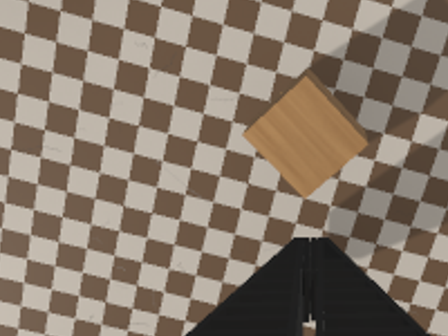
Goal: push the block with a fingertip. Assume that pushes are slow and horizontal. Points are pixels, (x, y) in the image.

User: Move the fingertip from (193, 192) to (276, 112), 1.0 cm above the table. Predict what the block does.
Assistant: It slides, and turns clockwise by about 45° (seen from above).
